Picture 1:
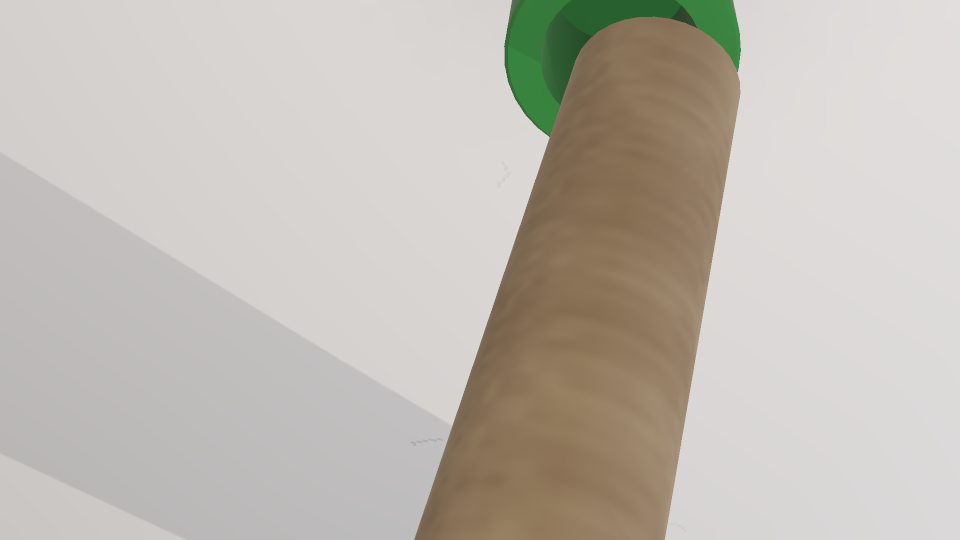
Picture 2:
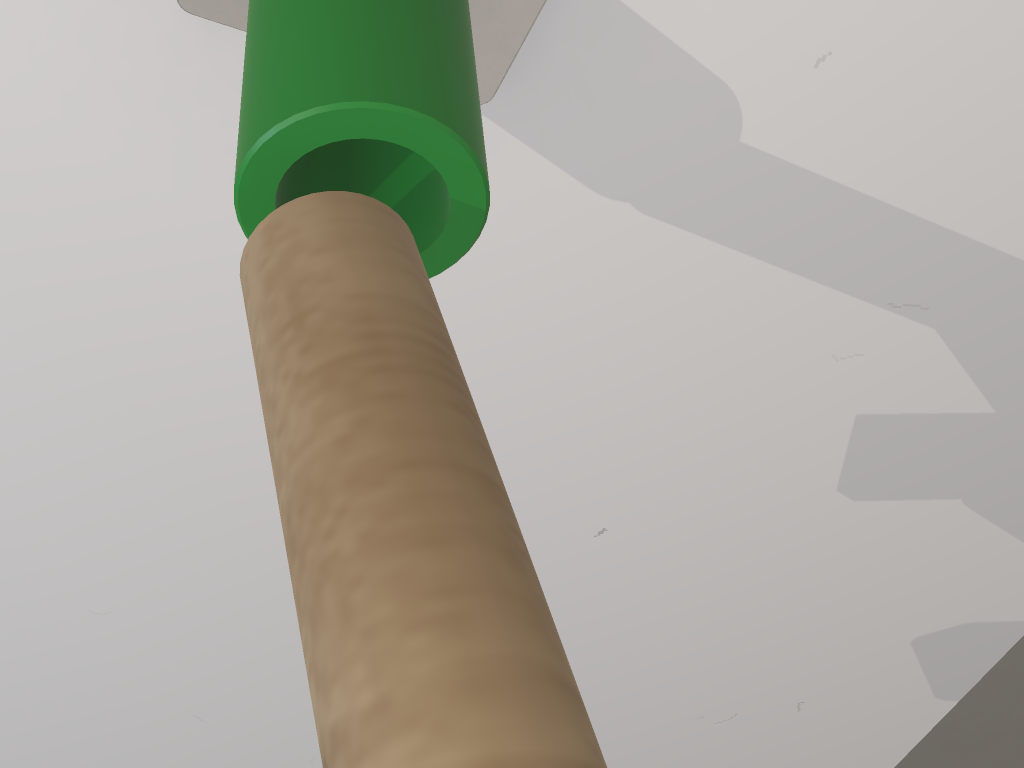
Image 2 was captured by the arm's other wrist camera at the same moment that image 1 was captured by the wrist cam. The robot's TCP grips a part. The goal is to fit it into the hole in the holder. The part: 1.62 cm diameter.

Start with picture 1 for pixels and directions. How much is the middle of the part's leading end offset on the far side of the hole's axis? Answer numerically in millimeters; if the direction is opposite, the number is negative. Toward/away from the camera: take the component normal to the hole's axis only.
-0.3

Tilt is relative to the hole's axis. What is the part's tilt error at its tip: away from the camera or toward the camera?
The tip is off by 9° toward the camera.

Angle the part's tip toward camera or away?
away

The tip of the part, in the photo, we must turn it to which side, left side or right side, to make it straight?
left

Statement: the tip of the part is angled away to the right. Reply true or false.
true

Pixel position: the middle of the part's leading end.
(654, 88)

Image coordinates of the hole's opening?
(621, 59)

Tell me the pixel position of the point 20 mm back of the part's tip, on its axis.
(618, 231)

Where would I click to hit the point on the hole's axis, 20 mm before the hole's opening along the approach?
(622, 162)

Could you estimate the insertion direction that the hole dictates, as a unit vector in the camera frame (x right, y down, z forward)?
[0.09, -0.60, 0.79]

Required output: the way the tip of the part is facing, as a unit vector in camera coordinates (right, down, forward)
[0.25, -0.71, 0.65]

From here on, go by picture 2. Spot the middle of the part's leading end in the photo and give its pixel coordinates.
(330, 268)

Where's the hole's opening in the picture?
(363, 207)

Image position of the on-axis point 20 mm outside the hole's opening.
(366, 367)

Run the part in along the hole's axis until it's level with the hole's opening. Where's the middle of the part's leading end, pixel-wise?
(330, 214)

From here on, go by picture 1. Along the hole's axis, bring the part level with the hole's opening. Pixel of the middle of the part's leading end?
(652, 54)
